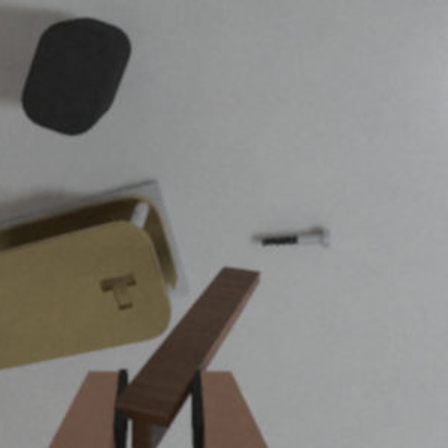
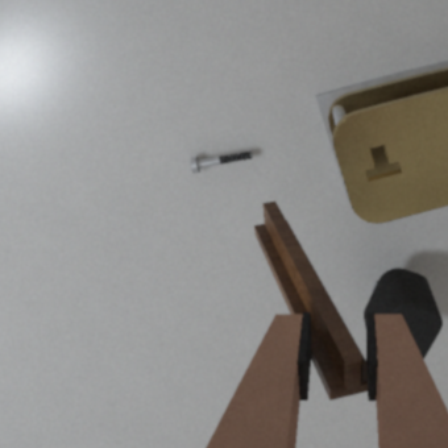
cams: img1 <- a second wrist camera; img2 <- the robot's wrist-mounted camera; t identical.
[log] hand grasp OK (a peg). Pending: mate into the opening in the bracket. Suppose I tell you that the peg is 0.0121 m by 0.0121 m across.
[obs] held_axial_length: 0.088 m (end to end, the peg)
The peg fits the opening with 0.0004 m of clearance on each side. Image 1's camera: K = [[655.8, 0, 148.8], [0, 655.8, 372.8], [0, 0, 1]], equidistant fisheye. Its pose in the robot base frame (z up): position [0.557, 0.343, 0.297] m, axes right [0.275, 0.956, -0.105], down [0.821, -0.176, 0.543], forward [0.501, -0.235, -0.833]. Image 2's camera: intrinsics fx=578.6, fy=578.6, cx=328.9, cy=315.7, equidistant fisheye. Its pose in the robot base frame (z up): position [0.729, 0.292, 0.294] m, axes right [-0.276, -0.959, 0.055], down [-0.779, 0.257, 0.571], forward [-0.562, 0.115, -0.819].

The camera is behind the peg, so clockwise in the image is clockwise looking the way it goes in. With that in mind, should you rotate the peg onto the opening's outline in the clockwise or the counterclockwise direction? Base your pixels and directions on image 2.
Rotate it in the counterclockwise direction.

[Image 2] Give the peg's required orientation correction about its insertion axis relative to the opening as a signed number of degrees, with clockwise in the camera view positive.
-15°

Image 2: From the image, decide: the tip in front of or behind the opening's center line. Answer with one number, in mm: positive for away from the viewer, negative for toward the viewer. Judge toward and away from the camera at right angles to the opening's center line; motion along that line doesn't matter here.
8.5

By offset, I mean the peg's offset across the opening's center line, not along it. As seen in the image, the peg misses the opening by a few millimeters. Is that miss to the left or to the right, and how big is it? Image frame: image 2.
To the left, 43.6 mm

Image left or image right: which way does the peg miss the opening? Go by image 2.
Image left

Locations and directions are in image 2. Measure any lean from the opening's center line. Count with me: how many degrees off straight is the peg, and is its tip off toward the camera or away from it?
5 degrees, toward the camera.

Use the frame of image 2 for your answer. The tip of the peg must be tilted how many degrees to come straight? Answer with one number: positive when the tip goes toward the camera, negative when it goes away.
-5°

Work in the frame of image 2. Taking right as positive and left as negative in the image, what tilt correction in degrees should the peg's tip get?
15°
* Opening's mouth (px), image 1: (120, 293)
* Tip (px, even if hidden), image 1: (241, 285)
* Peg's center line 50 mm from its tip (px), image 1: (194, 353)
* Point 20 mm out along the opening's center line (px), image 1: (111, 320)
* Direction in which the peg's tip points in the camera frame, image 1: [0.36, -0.47, 0.81]
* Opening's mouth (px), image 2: (381, 162)
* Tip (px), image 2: (269, 216)
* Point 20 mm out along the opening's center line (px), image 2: (389, 181)
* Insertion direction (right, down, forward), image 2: [-0.05, -0.57, 0.82]
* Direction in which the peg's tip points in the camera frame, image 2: [-0.31, -0.58, 0.75]
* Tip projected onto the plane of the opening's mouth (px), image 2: (271, 197)
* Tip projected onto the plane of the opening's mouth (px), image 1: (240, 264)

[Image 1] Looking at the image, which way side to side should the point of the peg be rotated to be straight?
Left

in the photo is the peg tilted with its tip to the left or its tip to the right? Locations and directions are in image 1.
right
